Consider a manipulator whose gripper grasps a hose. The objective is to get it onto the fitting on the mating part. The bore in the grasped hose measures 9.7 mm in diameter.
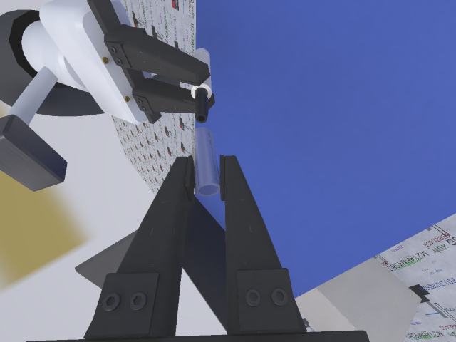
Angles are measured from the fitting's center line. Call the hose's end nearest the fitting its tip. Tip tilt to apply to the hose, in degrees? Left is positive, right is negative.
-5°

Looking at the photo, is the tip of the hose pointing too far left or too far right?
It's pointing too far left.

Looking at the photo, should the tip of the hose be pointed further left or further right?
It should be pointed further right.

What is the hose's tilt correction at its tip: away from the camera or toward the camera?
The tip needs 3° away from the camera.

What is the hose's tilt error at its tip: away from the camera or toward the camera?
The tip is off by 3° toward the camera.

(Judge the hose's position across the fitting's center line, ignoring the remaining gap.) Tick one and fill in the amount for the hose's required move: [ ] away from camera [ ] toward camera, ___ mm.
Toward camera, 3 mm

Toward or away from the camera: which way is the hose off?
Away from the camera

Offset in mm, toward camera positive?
-3 mm
